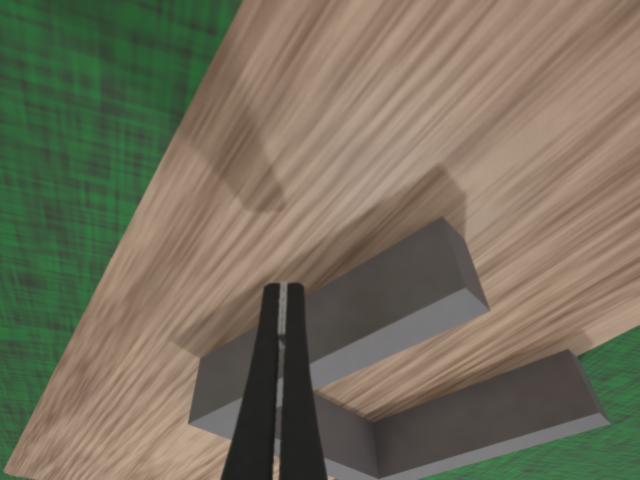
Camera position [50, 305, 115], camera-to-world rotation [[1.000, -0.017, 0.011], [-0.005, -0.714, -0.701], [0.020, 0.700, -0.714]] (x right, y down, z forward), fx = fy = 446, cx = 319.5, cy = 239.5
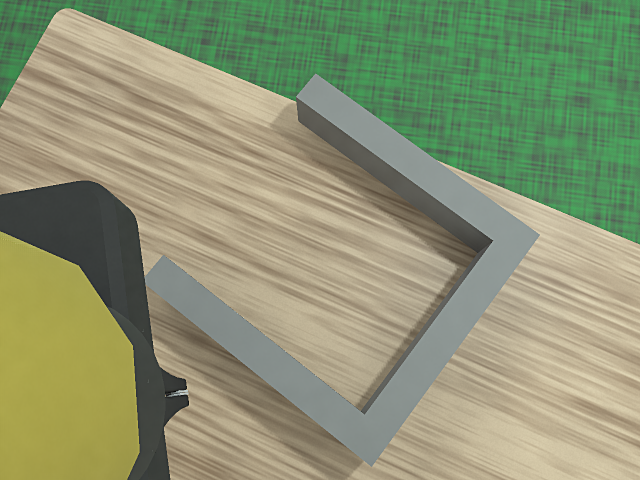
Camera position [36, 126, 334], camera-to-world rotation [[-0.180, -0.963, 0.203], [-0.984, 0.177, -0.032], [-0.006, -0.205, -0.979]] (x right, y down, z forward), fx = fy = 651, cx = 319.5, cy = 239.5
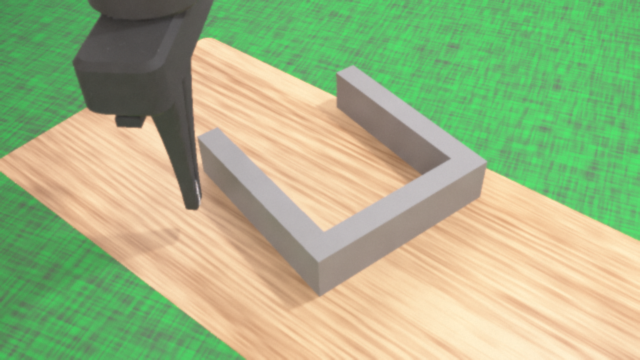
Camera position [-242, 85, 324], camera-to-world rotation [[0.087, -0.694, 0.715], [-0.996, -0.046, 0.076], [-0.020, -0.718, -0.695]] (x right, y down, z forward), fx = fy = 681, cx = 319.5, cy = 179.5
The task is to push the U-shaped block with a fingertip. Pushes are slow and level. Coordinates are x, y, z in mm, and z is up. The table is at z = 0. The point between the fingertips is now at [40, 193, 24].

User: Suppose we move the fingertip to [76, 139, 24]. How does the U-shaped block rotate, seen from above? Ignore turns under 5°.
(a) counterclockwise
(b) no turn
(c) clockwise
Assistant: c

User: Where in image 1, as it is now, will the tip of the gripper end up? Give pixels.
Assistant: [380, 372]

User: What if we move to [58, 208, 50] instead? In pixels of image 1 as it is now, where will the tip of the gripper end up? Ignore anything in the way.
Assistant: [346, 331]

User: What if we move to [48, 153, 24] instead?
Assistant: [311, 355]
